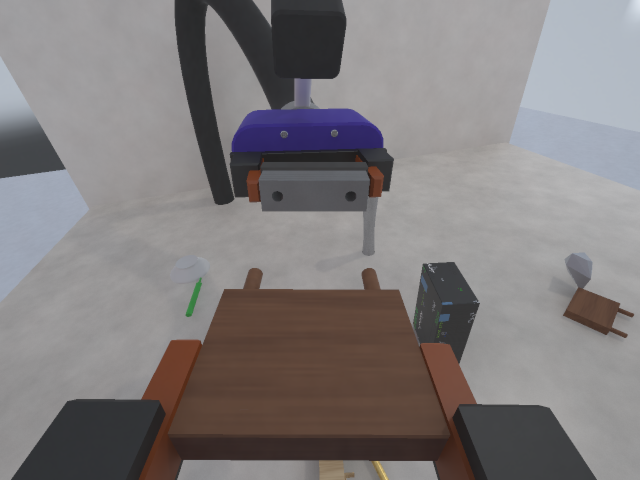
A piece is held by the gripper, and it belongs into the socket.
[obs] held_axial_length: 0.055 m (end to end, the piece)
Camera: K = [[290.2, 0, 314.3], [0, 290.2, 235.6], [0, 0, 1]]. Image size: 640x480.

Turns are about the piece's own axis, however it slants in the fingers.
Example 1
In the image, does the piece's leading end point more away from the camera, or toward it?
Away
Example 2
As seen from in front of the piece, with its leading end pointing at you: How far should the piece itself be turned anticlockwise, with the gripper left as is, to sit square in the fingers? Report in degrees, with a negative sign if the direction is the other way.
1.1
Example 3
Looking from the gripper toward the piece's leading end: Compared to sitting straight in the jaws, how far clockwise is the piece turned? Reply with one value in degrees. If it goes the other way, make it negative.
-1.1
